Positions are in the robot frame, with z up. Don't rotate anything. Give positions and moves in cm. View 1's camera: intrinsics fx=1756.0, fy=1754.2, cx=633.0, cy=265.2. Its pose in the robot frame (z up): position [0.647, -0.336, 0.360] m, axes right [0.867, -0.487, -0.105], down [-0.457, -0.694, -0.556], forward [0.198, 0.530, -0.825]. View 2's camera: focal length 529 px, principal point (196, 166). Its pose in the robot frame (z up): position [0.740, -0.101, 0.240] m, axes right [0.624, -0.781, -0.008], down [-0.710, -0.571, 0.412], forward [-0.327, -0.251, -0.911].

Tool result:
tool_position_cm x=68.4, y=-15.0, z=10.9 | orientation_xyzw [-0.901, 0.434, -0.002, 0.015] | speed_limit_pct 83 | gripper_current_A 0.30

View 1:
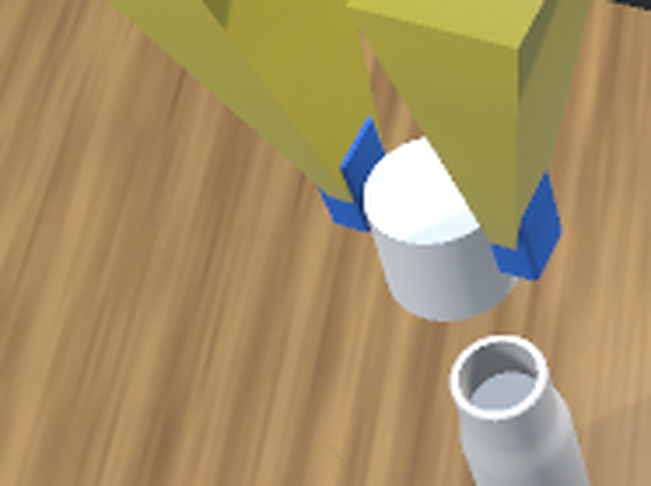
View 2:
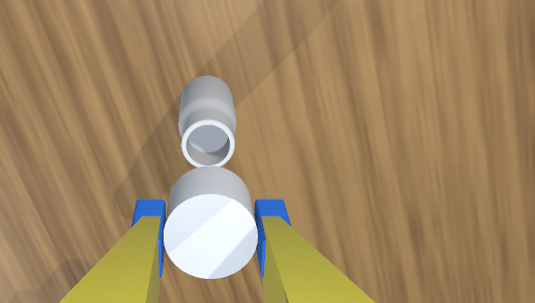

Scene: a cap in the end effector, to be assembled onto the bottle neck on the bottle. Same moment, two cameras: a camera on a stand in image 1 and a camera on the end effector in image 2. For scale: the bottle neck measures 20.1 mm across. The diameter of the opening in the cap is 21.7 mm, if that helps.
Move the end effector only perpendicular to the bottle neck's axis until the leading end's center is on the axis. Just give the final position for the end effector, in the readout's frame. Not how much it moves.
x=68.6, y=-14.9, z=10.9
